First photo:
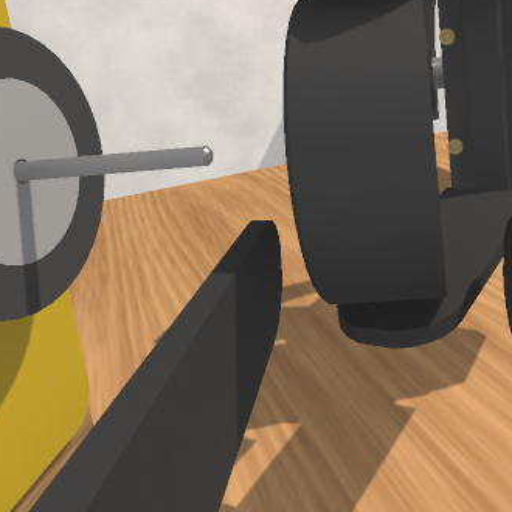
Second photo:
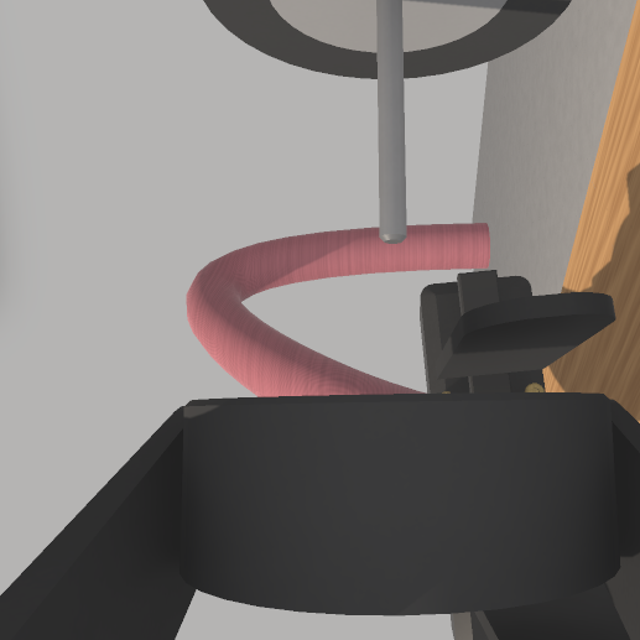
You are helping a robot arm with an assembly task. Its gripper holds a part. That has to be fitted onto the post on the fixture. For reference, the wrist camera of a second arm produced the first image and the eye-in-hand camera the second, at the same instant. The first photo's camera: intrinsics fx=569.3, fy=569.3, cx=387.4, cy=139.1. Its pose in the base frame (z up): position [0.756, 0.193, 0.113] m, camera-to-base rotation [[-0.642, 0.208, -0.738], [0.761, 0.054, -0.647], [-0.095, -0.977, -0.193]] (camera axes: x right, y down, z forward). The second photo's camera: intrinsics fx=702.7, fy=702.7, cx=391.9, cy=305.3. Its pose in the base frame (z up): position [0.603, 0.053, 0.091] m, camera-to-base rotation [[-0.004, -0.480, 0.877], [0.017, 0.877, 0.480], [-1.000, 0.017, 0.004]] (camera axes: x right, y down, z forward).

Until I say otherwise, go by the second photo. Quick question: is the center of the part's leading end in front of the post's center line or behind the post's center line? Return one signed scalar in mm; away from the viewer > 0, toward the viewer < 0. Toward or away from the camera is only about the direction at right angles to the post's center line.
1.2
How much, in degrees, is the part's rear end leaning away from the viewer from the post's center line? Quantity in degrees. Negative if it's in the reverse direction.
0
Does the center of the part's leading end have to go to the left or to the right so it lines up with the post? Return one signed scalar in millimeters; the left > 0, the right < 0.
0.1
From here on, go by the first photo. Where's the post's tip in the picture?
(211, 155)
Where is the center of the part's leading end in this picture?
(322, 148)
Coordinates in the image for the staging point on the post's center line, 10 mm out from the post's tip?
(260, 151)
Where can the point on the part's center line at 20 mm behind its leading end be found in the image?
(426, 139)
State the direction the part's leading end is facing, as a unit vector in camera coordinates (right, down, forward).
[-0.99, 0.08, 0.07]
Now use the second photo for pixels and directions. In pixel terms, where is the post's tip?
(393, 241)
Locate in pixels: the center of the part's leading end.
(396, 398)
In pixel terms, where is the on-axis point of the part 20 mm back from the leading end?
(399, 544)
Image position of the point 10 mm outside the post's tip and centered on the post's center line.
(394, 310)
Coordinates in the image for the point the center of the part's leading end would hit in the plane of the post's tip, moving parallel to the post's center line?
(394, 243)
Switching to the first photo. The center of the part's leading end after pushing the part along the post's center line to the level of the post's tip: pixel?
(208, 157)
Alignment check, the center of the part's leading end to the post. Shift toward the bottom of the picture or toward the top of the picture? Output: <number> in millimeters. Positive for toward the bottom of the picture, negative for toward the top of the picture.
-0.4
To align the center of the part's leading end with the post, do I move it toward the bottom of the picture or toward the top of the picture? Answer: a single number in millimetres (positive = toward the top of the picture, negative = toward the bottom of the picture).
0.4
